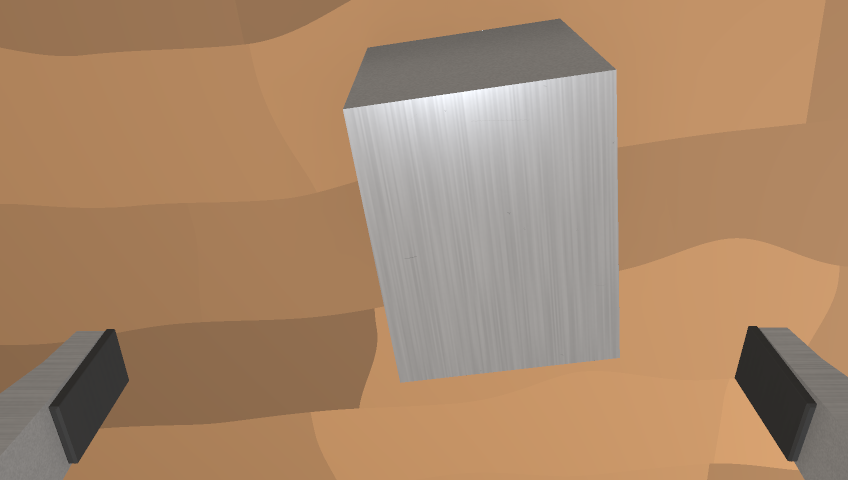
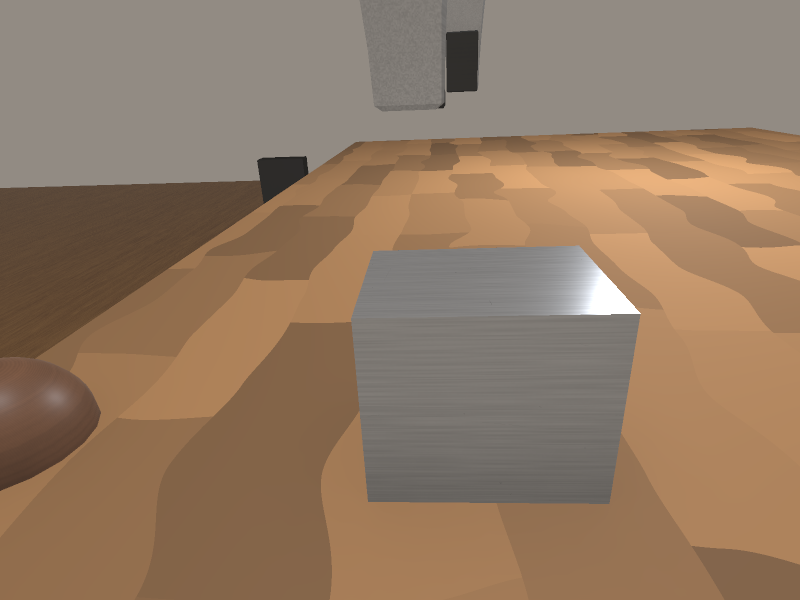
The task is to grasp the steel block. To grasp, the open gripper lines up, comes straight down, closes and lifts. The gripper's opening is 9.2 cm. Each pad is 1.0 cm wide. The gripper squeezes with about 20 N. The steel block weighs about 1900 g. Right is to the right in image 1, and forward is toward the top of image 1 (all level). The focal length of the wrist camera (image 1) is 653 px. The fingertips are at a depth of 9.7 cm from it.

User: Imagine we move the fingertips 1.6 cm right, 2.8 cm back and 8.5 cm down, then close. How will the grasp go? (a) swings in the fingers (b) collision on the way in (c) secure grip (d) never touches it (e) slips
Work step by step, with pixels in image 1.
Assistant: Open fingertips: (323, 247) and (647, 245)
Their height above the table: 2.6 cm
Way in: clear.
The fingers overlap it by 3.5 cm from their tips.
Width at the pads: 5.5 cm
Once gripped, the pads press on it about 5° from head-on.
Weight: about 1900 g
Center of mass: (484, 191), 1.9 cm horizontally from the middle of where it's gripped
That's more twist than the pads can resist.
Answer: a
